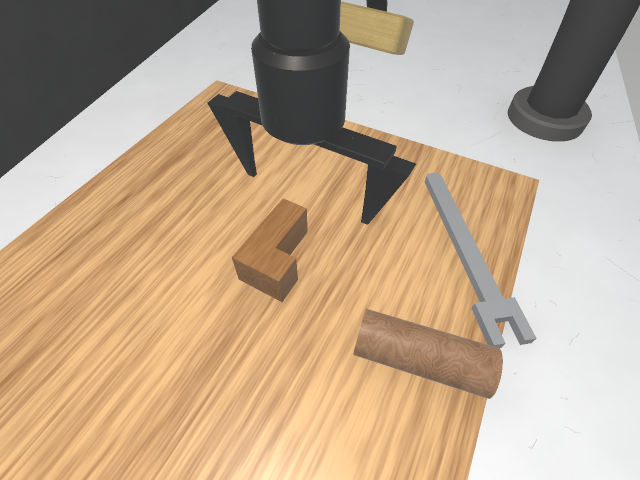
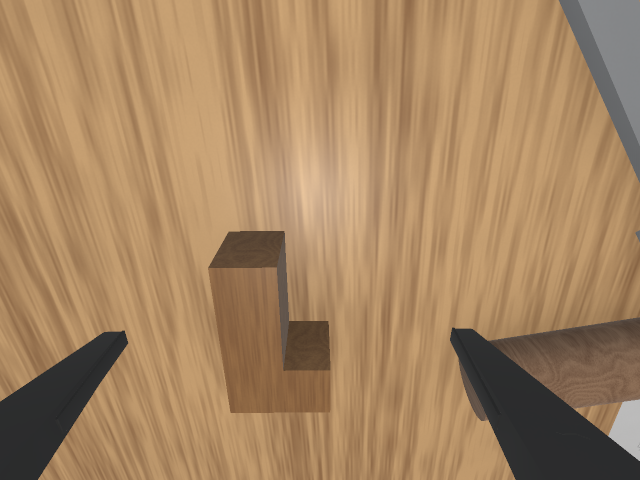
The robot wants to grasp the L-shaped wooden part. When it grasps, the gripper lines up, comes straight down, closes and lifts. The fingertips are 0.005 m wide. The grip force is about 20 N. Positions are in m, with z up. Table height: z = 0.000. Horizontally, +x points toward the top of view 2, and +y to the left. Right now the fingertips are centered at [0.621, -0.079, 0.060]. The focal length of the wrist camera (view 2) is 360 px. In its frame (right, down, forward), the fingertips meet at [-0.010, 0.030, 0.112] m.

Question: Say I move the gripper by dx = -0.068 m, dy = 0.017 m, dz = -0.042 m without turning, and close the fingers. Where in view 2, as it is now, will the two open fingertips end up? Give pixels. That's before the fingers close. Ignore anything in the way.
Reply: [164, 389] and [368, 387]

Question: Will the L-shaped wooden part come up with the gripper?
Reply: No.
